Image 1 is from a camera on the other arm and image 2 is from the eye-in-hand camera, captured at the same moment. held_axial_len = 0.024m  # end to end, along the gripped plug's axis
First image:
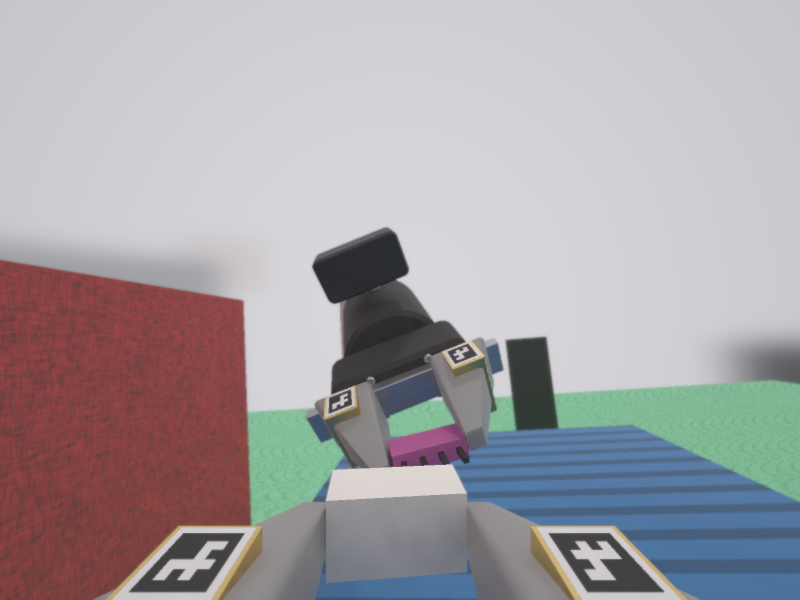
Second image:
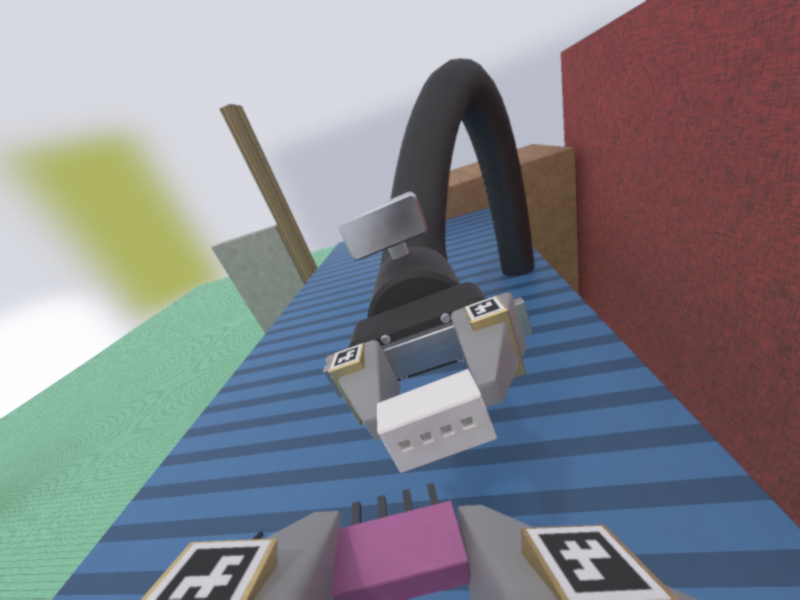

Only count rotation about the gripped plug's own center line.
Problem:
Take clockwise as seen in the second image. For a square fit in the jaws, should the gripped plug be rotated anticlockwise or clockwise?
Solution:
Clockwise

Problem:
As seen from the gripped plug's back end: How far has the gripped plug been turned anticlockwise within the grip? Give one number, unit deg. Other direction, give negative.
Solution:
10.0

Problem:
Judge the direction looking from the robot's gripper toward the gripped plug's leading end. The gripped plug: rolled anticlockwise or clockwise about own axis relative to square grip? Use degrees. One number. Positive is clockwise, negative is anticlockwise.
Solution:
-10.0

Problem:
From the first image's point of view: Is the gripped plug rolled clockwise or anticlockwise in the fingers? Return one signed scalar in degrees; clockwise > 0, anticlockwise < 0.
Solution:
10.0
